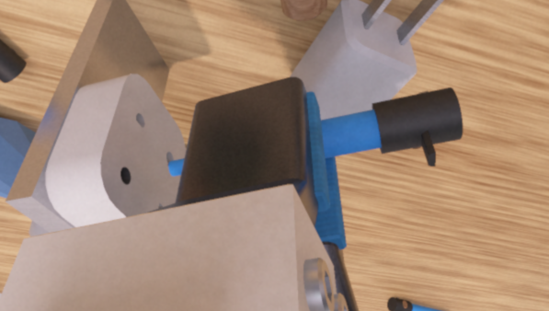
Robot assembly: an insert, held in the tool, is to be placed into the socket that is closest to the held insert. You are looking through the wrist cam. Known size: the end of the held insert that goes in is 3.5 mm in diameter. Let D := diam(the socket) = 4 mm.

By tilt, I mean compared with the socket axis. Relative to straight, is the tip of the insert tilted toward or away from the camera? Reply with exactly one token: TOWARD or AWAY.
TOWARD
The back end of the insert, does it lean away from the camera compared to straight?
Yes
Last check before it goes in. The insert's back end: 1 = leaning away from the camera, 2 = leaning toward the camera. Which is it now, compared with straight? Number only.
1
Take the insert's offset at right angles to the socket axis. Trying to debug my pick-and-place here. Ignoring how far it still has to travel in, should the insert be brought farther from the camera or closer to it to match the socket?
Closer
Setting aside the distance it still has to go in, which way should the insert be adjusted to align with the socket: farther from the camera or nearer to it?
Nearer
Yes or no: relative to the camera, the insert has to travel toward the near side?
Yes
